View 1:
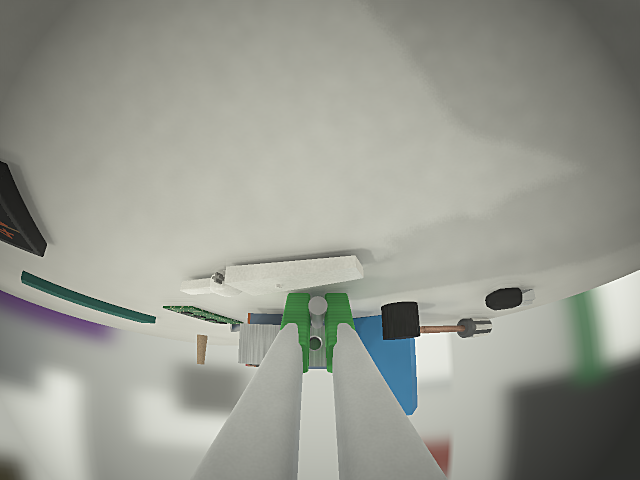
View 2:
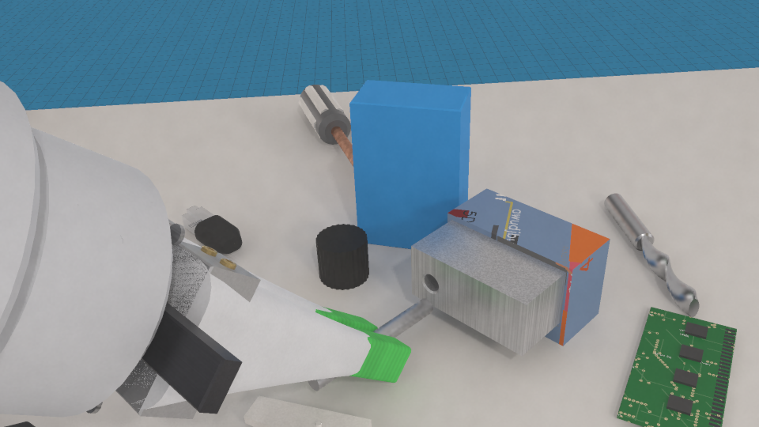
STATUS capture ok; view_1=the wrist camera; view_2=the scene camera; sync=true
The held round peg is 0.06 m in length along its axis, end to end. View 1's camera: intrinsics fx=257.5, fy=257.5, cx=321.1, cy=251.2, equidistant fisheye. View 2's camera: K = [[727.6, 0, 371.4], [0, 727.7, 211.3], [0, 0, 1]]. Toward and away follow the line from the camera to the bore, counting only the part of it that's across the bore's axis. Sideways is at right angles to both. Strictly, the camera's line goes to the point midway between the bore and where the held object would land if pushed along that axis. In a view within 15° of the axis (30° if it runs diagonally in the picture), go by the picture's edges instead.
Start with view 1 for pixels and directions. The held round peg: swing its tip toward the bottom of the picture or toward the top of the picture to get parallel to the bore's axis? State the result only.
Down
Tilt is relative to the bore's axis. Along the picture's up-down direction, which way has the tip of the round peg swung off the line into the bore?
Upward
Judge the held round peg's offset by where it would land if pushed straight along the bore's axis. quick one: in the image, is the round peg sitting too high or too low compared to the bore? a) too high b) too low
a
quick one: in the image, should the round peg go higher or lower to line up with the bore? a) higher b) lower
b
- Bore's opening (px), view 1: [314, 343]
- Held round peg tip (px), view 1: [317, 323]
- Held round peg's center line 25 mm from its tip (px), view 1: [317, 317]
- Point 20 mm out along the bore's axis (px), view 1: [313, 341]
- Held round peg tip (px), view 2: [426, 305]
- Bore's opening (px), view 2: [430, 283]
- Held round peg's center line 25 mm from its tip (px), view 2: [383, 335]
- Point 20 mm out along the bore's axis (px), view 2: [395, 308]
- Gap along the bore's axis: 0.3 mm
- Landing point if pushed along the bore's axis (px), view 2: [427, 305]
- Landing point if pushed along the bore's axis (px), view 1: [317, 323]
